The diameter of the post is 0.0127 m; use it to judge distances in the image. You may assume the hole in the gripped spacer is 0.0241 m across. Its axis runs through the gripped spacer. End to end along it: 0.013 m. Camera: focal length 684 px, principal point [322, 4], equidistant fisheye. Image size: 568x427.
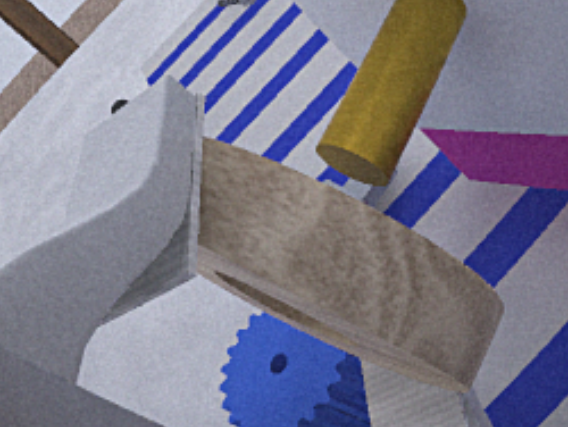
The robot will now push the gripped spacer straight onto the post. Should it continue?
Yes. It's lined up and straight, so guide it straight on.
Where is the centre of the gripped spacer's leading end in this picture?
[324, 237]
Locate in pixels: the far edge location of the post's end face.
[346, 176]
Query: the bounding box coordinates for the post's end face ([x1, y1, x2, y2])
[315, 144, 388, 186]
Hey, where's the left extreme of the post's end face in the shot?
[315, 147]
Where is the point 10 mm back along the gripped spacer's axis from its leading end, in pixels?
[293, 294]
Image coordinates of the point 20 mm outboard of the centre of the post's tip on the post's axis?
[291, 278]
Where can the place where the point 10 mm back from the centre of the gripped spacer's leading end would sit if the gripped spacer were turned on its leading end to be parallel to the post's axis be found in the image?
[293, 294]
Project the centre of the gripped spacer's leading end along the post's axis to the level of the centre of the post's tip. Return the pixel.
[358, 171]
